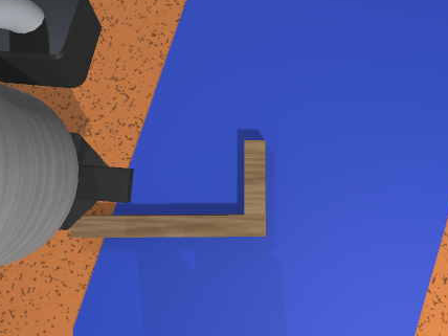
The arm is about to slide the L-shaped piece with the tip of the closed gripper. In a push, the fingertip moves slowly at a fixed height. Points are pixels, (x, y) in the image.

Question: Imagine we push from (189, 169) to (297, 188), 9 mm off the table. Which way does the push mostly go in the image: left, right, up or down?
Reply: right

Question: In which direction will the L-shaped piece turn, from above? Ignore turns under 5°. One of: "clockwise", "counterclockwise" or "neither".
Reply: clockwise
